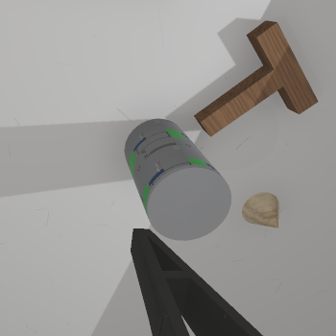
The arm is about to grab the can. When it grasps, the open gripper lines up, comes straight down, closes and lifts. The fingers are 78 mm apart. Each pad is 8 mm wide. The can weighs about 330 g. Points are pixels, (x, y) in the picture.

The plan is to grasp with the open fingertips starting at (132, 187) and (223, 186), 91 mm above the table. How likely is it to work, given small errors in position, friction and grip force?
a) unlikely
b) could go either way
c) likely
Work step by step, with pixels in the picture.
Way in: clear.
The fingers overlap it by 31 mm from their tips.
Width at the pads: 65 mm
Once gripped, the pads press on it head-on.
Weight: about 330 g
Center of mass: (169, 172), 2 mm horizontally from the middle of where it's gripped
The pads can hold that.
Answer: c
